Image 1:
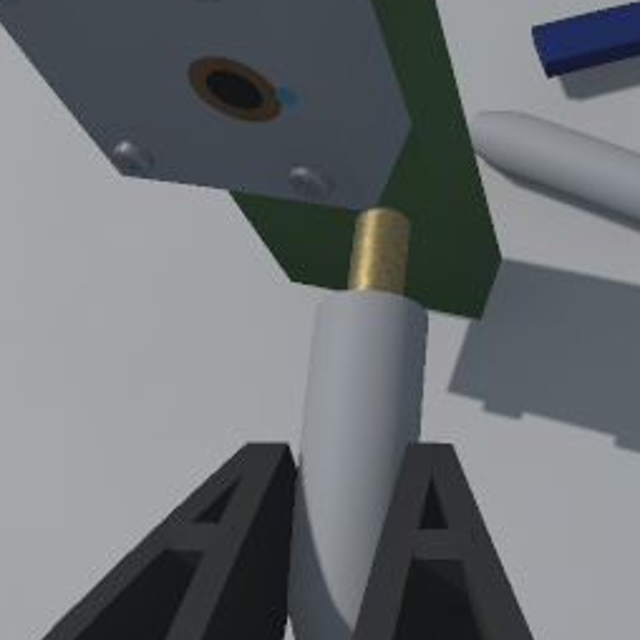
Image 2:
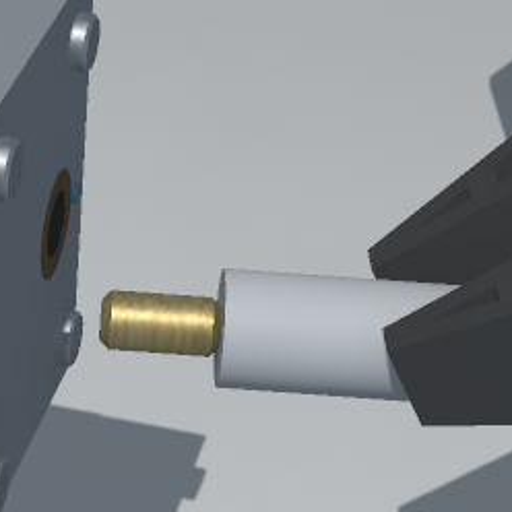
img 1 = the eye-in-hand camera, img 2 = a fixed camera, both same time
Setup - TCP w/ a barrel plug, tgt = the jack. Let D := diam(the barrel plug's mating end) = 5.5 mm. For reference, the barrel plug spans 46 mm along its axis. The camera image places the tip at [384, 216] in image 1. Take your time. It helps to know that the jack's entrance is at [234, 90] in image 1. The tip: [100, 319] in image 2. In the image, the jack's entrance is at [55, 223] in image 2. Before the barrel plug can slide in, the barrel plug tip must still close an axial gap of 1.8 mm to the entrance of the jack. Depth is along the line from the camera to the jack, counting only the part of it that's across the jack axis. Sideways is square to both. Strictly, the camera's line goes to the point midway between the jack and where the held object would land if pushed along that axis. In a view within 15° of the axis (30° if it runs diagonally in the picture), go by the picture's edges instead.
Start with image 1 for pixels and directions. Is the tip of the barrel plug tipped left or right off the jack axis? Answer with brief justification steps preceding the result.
Tip at [384, 216]
30 mm back along its center line: [355, 509]
If it were straight, that would be at [279, 496]
The difference has a component of 70.1 px right
At about 10.82 px/mm, that's 70.1 / 10.82 = 6.5 mm
Its tail end leans asin(6.5 / 30) = 13° that way, so its tip points left
So: Left

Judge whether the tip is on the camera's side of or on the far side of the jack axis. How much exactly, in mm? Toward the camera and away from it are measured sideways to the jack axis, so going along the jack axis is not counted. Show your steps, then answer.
Image 1: tip at [384, 216], jack at [234, 90]
Image 2: tip at [100, 319], jack at [55, 223]
Let g be the gap along the axis, d the offset away from image 1's camera, and s the offset to the right in image 1
s ≈ 18.8 mm
In image 1 it looks 4.1 mm out along the axis: 0.87 g + 0.49 d - 0.06 s = 4.1
In image 2 it looks 7.9 mm across the axis (down is positive): 1.0 d + 0.03 s = 7.9
Solving: g = 1.9 mm, d = 7.3 mm
So: Far side, 7.3 mm
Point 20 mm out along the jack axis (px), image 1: [139, 278]
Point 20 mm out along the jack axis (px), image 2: [285, 264]
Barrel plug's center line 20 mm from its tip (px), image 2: [316, 334]
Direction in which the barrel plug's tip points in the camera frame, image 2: [-1.00, -0.07, 0.02]
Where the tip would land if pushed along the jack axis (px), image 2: [81, 315]
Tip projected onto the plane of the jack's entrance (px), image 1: [390, 201]
